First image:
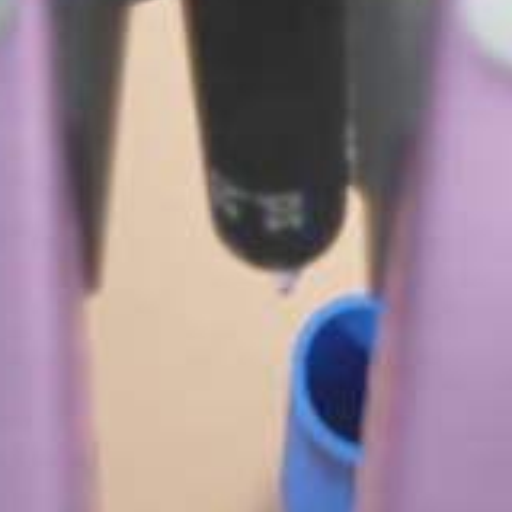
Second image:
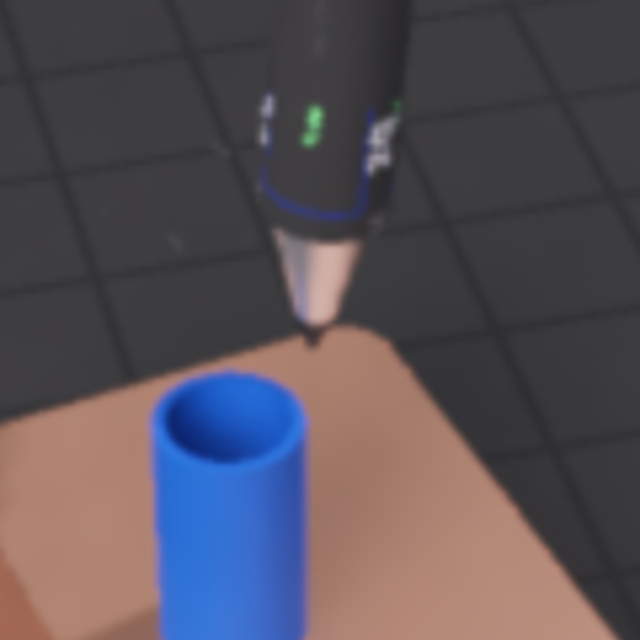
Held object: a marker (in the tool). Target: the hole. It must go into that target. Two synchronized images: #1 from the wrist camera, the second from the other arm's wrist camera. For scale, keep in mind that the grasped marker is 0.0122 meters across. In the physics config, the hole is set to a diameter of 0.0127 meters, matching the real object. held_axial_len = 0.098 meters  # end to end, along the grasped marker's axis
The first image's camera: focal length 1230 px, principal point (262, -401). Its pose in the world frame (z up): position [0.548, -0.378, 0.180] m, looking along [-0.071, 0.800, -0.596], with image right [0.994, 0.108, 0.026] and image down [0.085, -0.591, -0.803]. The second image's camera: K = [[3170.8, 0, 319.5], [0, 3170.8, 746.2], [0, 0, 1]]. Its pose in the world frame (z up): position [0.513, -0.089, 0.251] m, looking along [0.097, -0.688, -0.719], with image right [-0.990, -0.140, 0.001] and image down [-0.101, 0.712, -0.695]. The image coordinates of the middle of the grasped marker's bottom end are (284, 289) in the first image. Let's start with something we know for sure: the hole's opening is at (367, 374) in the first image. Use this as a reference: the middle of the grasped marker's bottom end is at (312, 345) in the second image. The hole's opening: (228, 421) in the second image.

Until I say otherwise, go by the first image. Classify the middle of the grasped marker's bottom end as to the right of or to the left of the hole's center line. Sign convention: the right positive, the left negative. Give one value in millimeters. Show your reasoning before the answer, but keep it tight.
Bottom at (284, 289), hole at (367, 374)
Gap along the axis ≈ 11.7 mm
Pushed straight in, it lands at (280, 345)
Its miss has a component of 89.9 px to the left
Scale that way ≈ 10.29 px/mm
Offset = 89.9 / 10.29 = 8.7 mm
=> -8.7
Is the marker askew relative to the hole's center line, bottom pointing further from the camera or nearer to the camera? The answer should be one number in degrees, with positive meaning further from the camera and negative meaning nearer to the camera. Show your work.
If it were straight, the marker would be seen about 24° from end-on
It's seen about 24° from end-on
Its back end leans 24 - 24 = 0°
=> 0
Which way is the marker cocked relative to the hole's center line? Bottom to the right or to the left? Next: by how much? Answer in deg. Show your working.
Bottom at (284, 289)
30 mm back along its center line: (272, 113)
If it were straight, that would be at (299, 111)
The difference has a component of 26.2 px to the left
At about 12.72 px/mm, that's 26.2 / 12.72 = 2.1 mm
Its back end leans asin(2.1 / 30) = 4° that way, so its bottom points to the right
=> Right, 4 degrees
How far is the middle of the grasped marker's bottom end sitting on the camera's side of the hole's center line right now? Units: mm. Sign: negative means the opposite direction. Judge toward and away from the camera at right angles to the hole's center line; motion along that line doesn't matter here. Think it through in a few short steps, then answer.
The first image: bottom at (284, 289), hole at (367, 374)
The second image: bottom at (312, 345), hole at (228, 421)
Let g be the gap along the axis, d the offset away from the first image's camera, and s the offset to the right in the first image
s ≈ -8.7 mm
In the first image it looks 4.6 mm out along the axis: 0.37 g + 0.92 d + 0.08 s = 4.6
In the second image it looks 6.9 mm out along the axis: 0.76 g - 0.62 d + 0.16 s = 6.9
Solving: g = 11.8 mm, d = 1.0 mm
=> -1.0
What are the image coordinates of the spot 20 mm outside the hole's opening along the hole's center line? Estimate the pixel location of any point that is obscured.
(384, 277)
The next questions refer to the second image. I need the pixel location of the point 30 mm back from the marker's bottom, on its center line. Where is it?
(336, 79)
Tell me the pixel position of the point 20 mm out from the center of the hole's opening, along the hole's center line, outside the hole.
(223, 257)
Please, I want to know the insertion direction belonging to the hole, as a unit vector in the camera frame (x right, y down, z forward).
[0.00, 0.69, 0.72]
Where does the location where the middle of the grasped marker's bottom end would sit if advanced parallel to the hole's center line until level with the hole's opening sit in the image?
(312, 439)
